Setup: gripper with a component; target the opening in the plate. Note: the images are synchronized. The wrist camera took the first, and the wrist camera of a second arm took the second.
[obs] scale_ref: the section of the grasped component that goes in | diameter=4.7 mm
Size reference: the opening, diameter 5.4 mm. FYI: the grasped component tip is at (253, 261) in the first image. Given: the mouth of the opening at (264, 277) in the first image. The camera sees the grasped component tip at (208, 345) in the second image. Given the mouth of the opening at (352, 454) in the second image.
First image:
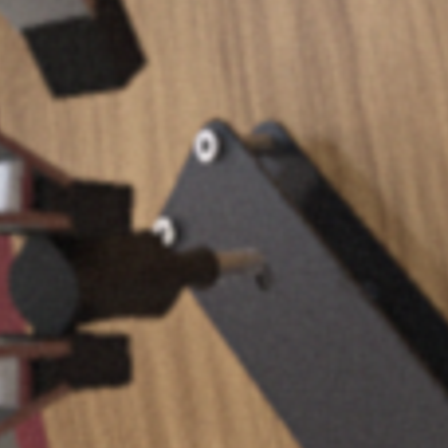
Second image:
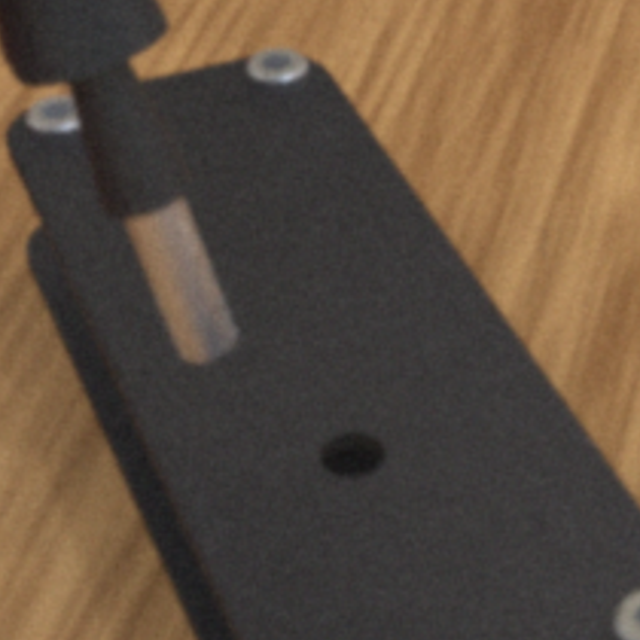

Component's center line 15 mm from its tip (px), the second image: (143, 183)
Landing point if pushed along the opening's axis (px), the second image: (220, 452)
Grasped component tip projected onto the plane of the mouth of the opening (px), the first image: (300, 256)
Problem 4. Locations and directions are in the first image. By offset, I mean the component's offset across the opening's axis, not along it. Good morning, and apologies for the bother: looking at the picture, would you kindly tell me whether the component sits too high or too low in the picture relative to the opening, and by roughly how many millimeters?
Too high, by 3.0 mm
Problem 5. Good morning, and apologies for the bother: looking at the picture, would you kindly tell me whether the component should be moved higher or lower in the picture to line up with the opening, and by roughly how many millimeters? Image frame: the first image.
Lower, by 3.0 mm
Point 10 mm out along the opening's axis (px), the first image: (223, 282)
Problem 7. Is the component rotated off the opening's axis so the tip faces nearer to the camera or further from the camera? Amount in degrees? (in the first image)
14.9° further
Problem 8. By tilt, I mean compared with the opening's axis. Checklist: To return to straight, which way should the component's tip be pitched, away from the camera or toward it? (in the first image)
The tip should be pitched 14.9° toward the camera.
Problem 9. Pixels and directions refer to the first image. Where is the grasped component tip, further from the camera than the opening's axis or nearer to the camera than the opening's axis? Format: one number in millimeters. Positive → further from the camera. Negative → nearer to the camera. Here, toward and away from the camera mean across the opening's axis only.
-10.3
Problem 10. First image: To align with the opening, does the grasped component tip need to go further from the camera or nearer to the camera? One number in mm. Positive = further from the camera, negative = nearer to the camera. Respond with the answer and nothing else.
+10.3
